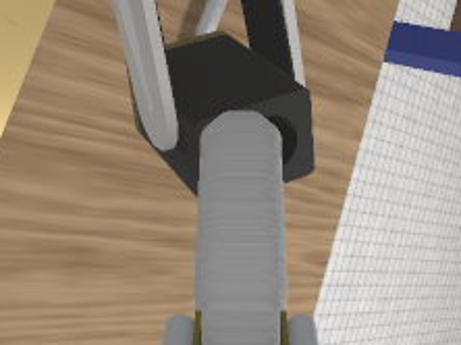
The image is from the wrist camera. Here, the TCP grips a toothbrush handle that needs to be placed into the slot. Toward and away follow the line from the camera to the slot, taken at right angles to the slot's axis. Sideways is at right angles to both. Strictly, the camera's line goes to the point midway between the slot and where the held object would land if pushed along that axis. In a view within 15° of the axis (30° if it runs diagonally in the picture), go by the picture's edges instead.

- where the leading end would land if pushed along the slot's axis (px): [229, 111]
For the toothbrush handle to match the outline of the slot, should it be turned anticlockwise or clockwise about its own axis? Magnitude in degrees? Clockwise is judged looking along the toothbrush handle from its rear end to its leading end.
0°
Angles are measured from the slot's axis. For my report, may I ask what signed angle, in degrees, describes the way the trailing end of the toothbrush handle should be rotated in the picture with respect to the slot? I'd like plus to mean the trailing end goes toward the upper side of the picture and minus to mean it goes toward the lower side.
+35°
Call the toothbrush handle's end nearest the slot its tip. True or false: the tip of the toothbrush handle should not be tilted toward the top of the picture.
True
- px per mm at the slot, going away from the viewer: 4.0
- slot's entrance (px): [258, 149]
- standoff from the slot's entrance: 5 mm
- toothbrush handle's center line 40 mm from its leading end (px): [240, 317]
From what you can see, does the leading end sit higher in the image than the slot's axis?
yes
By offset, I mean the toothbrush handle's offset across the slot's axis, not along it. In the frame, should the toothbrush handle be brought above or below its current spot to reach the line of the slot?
Below
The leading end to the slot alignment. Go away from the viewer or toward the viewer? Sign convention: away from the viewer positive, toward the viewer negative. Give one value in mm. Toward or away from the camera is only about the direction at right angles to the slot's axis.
11
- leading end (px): [240, 121]
